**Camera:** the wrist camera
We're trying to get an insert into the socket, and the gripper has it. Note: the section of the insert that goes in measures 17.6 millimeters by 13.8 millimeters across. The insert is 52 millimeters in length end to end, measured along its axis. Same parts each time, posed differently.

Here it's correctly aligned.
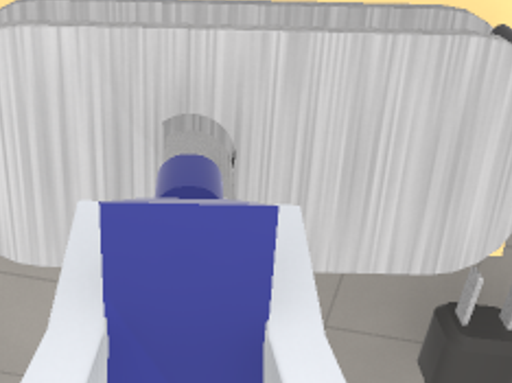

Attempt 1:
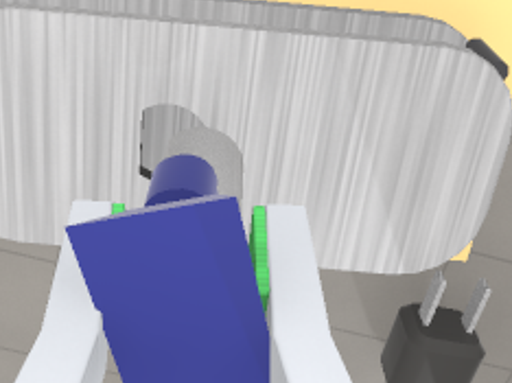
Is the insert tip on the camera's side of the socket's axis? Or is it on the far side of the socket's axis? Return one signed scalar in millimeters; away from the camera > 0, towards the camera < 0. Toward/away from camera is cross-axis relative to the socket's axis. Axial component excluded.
-2
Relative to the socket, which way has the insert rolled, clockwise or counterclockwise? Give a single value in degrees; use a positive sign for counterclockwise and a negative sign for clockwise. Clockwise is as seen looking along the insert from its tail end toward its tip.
18
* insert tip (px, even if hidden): (201, 164)
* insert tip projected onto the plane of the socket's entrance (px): (203, 139)
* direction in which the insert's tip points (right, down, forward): [0.07, -0.53, 0.85]

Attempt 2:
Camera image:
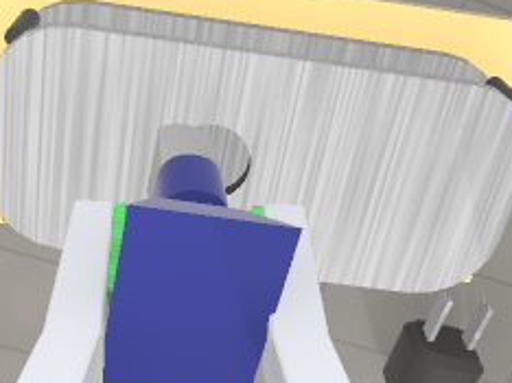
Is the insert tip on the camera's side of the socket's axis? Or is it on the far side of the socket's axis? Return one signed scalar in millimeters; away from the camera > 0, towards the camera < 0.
-10
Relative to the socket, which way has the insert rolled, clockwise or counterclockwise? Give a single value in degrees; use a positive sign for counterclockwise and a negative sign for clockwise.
-3
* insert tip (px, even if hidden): (176, 160)
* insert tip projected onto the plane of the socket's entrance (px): (178, 124)
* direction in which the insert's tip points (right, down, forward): [-0.06, -0.55, 0.83]

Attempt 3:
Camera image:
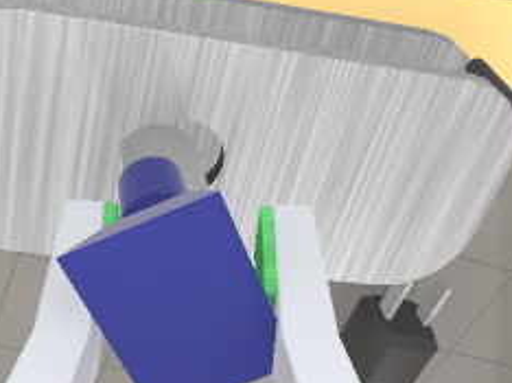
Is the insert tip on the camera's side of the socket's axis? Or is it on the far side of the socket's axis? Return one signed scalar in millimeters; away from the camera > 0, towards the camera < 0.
-2
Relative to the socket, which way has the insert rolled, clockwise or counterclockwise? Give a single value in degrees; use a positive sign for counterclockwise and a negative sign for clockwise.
33
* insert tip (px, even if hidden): (156, 161)
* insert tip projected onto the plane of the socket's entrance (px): (156, 156)
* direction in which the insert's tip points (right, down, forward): [-0.12, -0.55, 0.83]
